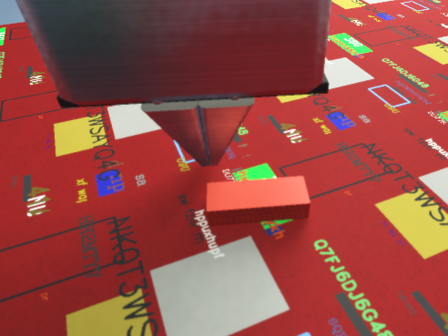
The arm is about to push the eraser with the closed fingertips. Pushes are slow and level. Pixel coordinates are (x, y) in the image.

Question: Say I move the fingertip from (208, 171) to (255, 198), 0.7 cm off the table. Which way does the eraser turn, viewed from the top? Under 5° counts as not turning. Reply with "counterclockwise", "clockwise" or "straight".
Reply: counterclockwise
